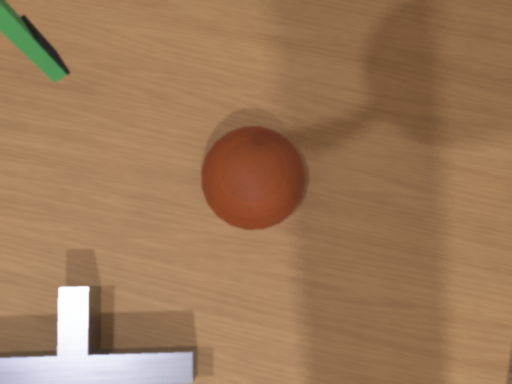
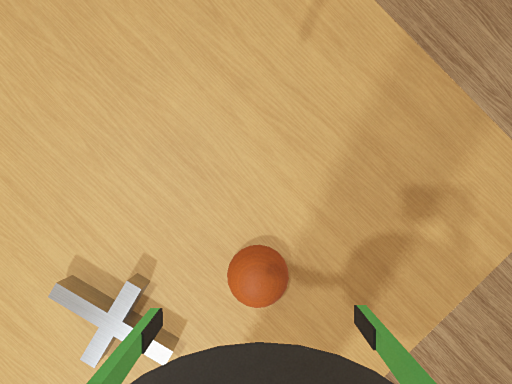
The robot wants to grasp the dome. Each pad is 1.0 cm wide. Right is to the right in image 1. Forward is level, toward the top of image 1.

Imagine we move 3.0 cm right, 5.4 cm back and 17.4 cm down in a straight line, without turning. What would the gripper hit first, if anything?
Nothing
